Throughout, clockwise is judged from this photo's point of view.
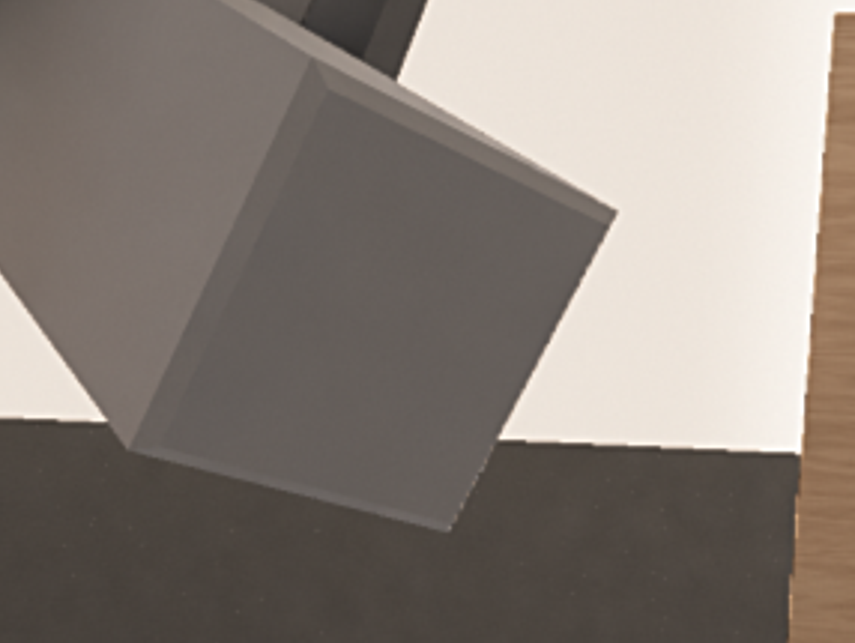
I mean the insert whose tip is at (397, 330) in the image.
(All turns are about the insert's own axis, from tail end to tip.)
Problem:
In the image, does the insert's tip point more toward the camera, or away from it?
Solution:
toward

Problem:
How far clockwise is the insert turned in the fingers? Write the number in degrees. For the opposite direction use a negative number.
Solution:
-20
